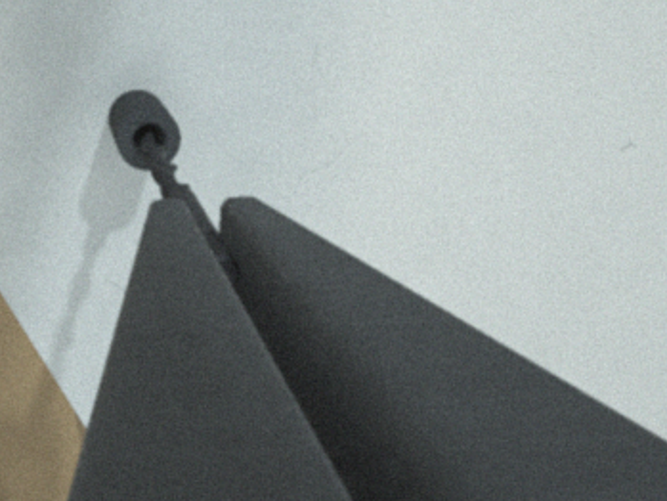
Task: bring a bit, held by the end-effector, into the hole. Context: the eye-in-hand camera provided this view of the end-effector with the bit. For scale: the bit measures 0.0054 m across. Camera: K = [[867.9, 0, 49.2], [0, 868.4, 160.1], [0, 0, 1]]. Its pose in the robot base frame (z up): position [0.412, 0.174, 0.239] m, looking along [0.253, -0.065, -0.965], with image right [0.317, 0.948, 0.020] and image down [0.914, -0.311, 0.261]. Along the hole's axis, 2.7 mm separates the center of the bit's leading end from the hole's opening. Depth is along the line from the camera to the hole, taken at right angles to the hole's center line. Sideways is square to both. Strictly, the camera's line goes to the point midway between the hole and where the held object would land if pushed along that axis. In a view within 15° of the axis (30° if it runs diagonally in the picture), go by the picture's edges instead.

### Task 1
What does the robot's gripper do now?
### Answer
It's lined up and straight, so guide it straight in.

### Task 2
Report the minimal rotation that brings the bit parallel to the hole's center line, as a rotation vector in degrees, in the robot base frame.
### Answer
[0, 0, 0]

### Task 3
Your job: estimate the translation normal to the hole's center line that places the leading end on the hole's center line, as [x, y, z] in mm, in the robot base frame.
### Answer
[-0.2, 0.2, 0.0]

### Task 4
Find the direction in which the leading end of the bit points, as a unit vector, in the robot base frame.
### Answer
[0.00, 0.00, -1.00]
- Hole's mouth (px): (148, 139)
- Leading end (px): (149, 144)
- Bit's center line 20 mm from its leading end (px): (163, 168)
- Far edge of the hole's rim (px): (156, 153)
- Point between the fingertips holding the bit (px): (201, 245)
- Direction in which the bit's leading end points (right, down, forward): [-0.02, -0.26, 0.97]
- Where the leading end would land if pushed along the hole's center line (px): (148, 141)
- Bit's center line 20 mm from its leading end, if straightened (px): (163, 168)
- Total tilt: 0°
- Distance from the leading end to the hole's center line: 0 mm
